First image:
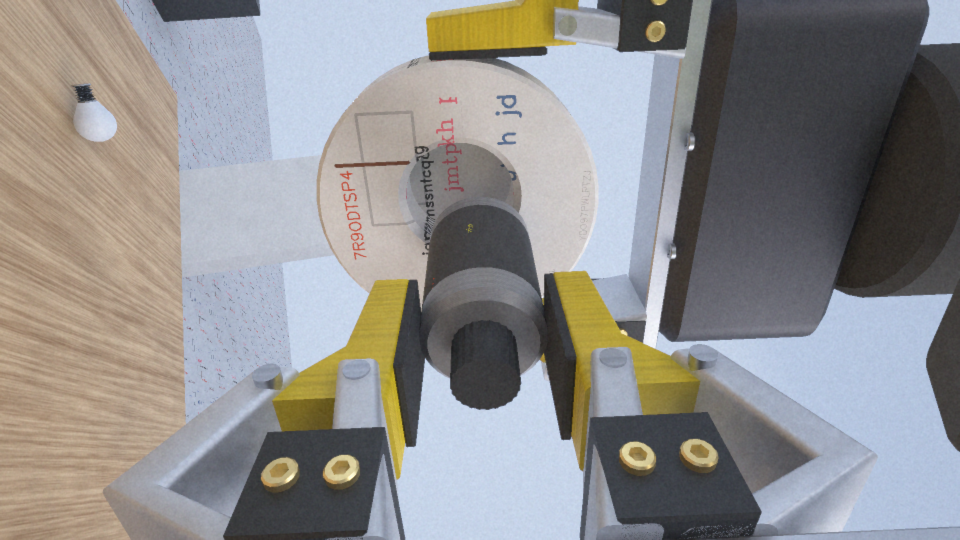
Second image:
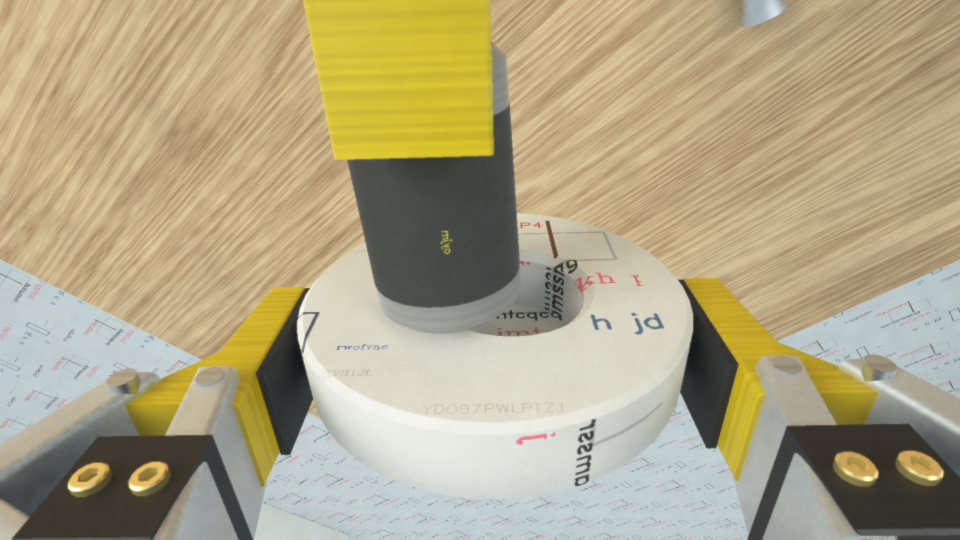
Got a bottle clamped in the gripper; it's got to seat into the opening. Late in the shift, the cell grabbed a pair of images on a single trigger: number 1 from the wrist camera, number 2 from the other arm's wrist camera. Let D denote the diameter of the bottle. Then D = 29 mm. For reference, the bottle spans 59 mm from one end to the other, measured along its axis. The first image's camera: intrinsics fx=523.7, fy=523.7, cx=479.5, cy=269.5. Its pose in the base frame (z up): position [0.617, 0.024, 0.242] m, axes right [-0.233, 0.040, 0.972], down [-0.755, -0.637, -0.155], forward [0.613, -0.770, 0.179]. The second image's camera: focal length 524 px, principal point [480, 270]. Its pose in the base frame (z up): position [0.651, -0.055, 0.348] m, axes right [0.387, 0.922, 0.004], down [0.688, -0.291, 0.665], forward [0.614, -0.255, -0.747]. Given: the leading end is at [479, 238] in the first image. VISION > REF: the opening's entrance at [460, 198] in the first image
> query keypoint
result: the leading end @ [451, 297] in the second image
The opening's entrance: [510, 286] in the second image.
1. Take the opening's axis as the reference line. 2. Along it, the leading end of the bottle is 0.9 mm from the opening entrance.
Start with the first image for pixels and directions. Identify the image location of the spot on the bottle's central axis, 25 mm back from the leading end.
[481, 287]
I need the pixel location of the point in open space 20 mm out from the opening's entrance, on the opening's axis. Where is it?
[459, 228]
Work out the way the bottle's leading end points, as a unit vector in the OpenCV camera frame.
[-0.02, -0.55, 0.83]
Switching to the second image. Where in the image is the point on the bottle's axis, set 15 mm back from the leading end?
[441, 231]
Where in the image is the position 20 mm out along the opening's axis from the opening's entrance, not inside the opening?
[510, 199]
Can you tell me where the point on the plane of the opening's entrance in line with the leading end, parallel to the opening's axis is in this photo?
[451, 300]
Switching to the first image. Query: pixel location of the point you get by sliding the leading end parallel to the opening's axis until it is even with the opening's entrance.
[479, 236]
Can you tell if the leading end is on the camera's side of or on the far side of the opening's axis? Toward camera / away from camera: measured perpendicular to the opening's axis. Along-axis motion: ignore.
Far side
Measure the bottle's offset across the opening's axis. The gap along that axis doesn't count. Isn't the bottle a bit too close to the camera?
No
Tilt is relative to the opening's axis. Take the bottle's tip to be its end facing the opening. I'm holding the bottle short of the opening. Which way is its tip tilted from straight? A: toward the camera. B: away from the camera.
A
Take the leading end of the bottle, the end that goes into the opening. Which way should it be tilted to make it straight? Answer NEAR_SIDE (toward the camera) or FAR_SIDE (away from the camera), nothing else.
FAR_SIDE
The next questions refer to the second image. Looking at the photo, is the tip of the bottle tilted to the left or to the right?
To the right.
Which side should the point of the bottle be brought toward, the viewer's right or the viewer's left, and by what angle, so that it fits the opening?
The viewer's left, 3°
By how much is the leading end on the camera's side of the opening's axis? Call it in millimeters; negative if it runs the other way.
+4.7
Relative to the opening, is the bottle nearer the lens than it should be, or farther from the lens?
Nearer
